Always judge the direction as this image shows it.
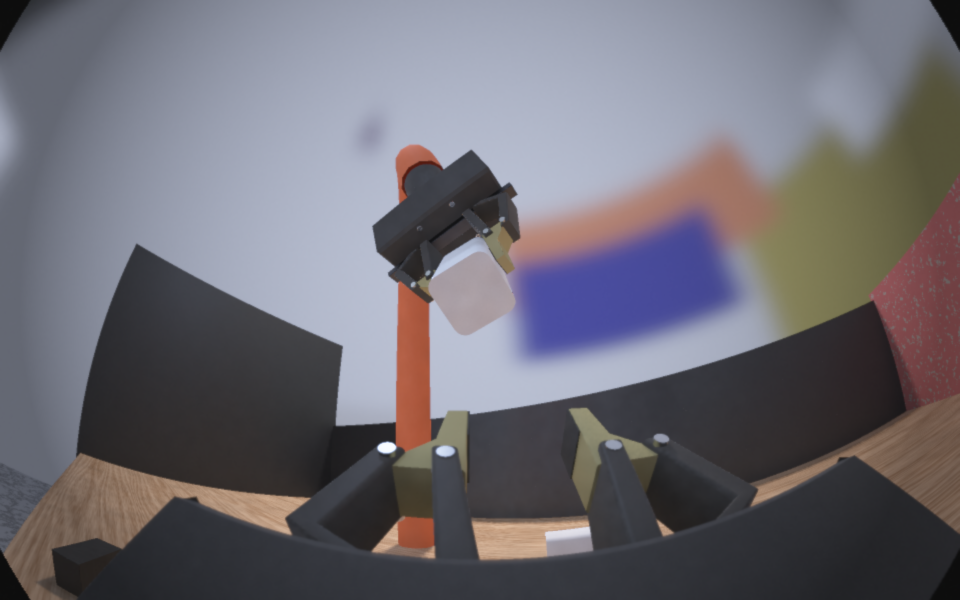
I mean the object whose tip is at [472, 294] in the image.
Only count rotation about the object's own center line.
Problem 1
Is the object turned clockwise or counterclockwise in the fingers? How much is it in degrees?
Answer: Clockwise, 4.4°
